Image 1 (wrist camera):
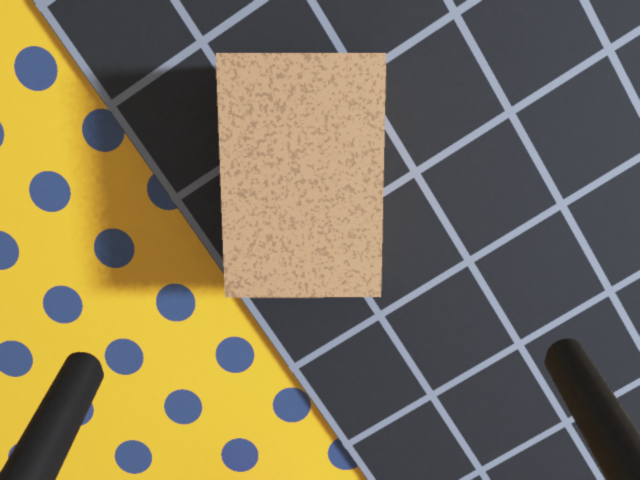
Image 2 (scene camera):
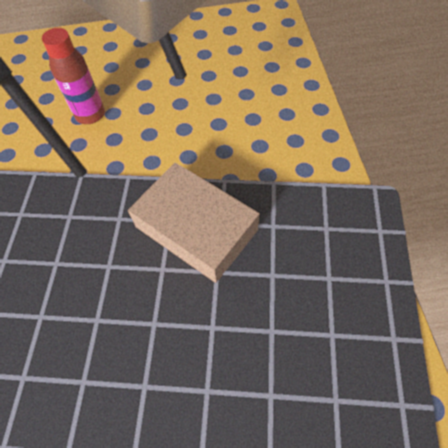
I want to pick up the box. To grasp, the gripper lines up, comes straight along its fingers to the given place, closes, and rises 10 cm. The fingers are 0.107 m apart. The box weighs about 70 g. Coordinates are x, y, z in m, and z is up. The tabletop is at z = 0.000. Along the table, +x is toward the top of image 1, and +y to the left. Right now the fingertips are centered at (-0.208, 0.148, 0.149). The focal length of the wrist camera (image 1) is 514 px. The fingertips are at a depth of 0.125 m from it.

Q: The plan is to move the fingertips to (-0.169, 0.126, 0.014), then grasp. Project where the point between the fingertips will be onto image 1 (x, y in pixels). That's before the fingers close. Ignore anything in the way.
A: (365, 169)

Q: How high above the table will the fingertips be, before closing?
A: 0.014 m

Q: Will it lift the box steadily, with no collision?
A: No

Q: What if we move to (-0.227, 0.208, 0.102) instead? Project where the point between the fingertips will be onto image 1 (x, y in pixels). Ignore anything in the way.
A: (144, 354)

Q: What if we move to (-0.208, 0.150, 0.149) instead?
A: (315, 358)

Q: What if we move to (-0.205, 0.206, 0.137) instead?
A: (102, 329)
